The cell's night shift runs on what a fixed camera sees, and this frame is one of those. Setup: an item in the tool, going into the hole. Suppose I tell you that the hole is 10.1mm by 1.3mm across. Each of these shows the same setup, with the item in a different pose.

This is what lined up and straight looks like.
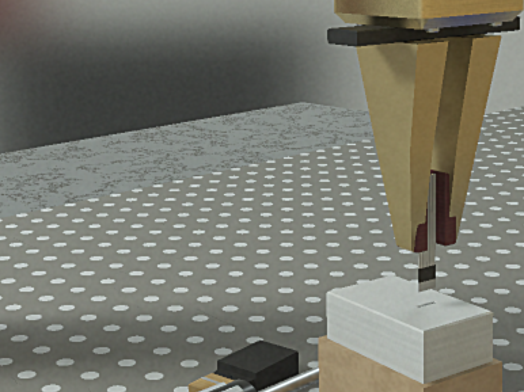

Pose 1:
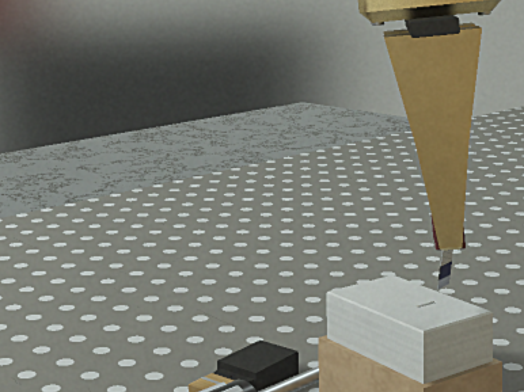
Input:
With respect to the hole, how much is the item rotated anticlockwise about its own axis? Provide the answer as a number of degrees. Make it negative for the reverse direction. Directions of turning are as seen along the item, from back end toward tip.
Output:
17
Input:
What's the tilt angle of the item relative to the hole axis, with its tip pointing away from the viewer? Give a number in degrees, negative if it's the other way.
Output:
3
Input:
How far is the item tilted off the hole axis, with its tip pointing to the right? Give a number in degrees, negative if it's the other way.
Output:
-7
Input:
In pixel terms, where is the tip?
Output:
(443, 286)
